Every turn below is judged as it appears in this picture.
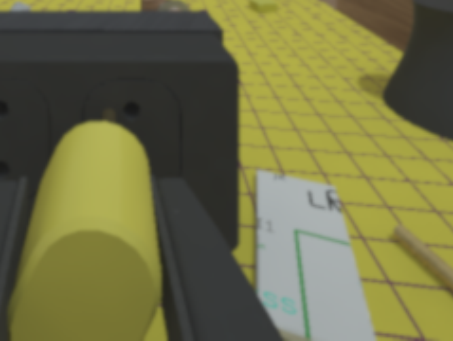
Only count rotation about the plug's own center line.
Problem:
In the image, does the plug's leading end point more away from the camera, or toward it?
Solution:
Away
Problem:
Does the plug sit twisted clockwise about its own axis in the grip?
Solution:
Yes
